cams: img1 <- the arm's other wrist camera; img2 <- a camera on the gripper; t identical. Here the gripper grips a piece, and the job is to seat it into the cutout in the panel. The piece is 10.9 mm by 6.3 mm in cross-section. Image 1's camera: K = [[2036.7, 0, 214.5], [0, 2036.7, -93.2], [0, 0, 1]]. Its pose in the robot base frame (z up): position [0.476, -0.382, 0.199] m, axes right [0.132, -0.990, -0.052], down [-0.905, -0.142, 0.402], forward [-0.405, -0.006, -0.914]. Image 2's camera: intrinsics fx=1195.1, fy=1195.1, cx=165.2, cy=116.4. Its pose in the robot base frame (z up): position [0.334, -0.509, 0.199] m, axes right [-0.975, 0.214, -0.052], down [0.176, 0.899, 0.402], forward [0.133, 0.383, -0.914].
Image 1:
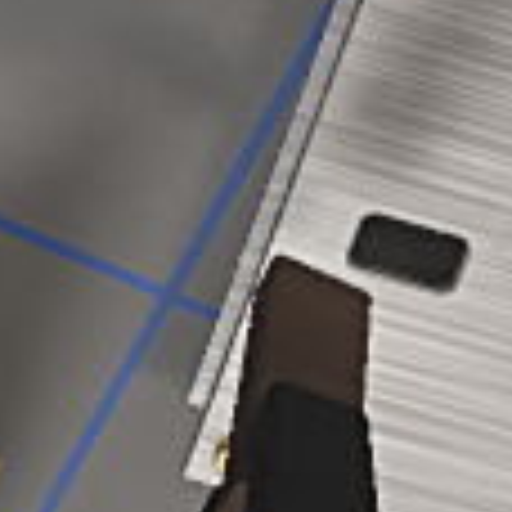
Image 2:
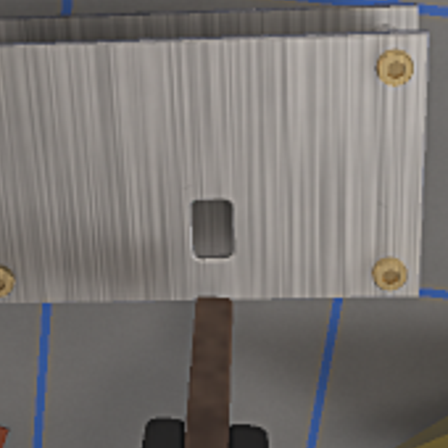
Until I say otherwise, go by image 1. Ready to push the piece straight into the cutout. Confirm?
No. Tilt the piece's rear end 3° to the right and 3° further from the camera, pivoting on its leading end. Roll it 7° anticlockwise, as seen from its rear end. Move the piece 9.9 mm to the right and 3.7 mm further from the camera. Then push it straight in.

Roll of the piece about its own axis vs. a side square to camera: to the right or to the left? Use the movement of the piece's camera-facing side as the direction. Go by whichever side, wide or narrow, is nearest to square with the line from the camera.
Right

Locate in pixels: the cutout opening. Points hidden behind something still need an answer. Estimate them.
(408, 254)

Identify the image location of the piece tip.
(312, 296)

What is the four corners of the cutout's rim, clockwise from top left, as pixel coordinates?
(366, 211), (472, 242), (449, 296), (344, 266)

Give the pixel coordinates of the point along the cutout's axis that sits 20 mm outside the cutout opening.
(415, 369)

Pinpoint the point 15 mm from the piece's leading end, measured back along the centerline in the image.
(302, 383)

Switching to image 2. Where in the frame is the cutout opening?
(212, 230)

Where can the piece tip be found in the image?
(212, 323)

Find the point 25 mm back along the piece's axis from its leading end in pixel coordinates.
(206, 425)

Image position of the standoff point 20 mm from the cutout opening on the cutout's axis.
(210, 291)

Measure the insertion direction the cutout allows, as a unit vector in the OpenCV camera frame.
[0.05, -0.40, 0.91]

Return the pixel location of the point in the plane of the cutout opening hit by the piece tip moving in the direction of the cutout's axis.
(213, 282)

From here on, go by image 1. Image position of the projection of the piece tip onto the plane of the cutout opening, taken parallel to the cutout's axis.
(313, 226)

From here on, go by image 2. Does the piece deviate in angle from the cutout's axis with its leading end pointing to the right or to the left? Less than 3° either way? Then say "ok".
ok
